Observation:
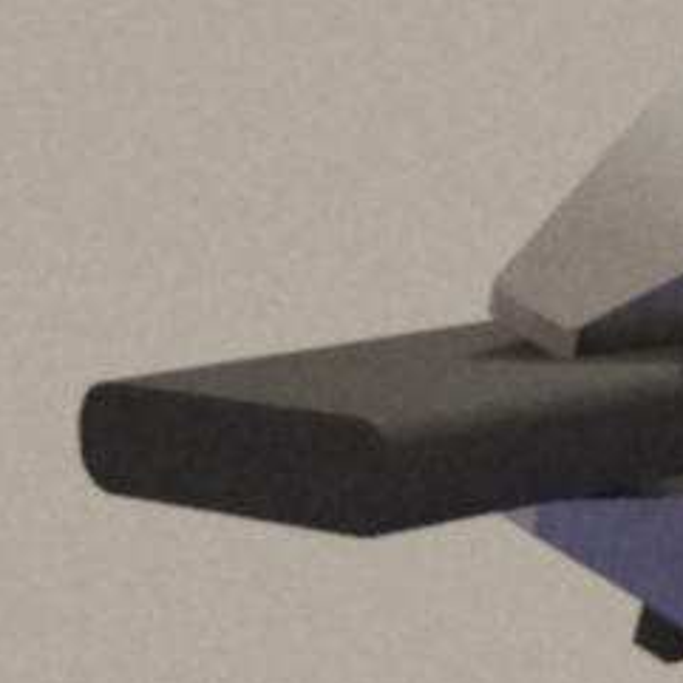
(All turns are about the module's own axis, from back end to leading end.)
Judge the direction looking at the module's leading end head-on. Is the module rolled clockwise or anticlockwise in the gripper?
anticlockwise
